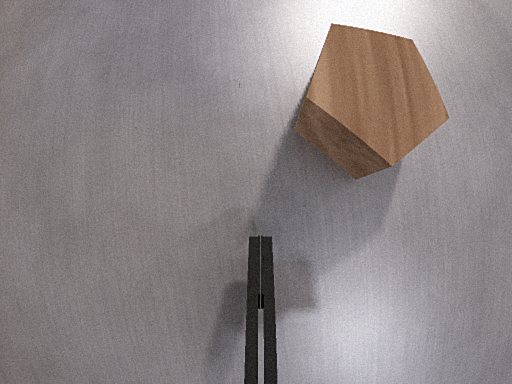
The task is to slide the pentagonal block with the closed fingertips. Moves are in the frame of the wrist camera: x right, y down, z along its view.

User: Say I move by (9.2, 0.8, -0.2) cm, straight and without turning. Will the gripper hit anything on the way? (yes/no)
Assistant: no

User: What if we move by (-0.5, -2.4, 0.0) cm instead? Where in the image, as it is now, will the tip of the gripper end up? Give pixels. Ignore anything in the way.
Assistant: (247, 177)

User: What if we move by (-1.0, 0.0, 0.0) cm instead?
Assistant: (234, 244)
